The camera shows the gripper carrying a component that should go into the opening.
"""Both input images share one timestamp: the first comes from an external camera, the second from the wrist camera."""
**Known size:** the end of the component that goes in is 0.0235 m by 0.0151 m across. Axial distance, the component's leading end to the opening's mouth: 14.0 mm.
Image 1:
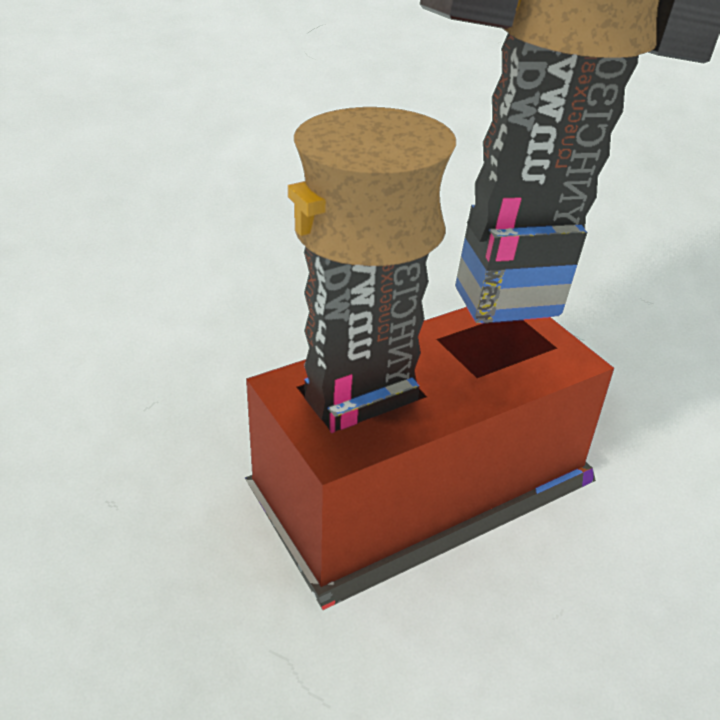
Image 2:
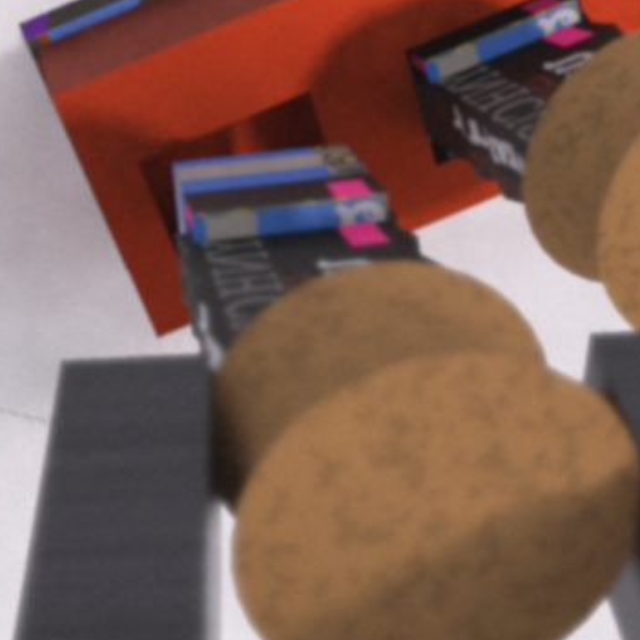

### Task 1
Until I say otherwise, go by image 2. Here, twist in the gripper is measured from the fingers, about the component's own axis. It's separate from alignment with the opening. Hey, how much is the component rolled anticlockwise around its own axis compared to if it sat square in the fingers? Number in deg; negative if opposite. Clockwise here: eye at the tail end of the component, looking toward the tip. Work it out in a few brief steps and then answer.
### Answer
Across its tip, its midline runs from (181, 214) to (340, 196)
Square in the fingers, that would run from (181, 213) to (340, 198)
So it's rolled about 1° anticlockwise
Answer: +1
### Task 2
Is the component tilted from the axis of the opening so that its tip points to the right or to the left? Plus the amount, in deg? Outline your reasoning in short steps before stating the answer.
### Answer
Tip at (261, 205)
50 mm back along its center line: (337, 346)
If it were straight, that would be at (359, 352)
The difference has a component of 23.1 px to the left
At about 9.42 px/mm, that's 23.1 / 9.42 = 2.5 mm
Its tail end leans asin(2.5 / 50) = 3° that way, so its tip points to the right
Answer: 3 degrees right
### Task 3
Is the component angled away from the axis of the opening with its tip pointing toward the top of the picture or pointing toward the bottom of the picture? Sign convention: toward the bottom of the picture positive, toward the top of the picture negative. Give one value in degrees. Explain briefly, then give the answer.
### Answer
Tip at (261, 205)
50 mm back along its center line: (337, 346)
If it were straight, that would be at (359, 352)
The difference has a component of 8.0 px toward the top of the picture
At about 8.89 px/mm, that's 8.0 / 8.89 = 0.9 mm
Its tail end leans asin(0.9 / 50) = 1° that way, so its tip points toward the bottom of the picture
Answer: +1
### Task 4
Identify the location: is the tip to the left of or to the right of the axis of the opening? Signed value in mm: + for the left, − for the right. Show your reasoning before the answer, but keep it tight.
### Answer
Tip at (261, 205), opening at (244, 183)
Gap along the axis ≈ 14.0 mm
Pushed straight in, it lands at (242, 176)
Its miss has a component of 2.1 px to the left
Scale that way ≈ 6.61 px/mm
Offset = 2.1 / 6.61 = 0.3 mm
Answer: +0.3
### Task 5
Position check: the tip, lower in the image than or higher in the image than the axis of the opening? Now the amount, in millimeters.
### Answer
1.1 mm higher
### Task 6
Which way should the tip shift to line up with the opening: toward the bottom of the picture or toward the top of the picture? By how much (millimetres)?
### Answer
1.1 mm down
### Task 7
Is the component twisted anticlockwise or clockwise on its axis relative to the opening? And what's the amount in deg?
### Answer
16 degrees clockwise
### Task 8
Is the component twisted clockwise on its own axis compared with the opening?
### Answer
Yes
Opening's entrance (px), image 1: (496, 343)
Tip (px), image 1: (507, 302)
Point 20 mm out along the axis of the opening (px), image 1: (508, 280)
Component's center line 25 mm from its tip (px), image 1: (529, 216)
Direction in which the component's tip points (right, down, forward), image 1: [-0.09, 0.77, 0.63]
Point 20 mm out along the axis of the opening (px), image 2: (272, 226)
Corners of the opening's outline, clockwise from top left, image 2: (138, 162), (308, 90), (345, 204), (183, 272)
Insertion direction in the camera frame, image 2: [-0.19, -0.48, 0.86]
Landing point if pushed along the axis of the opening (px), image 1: (499, 346)
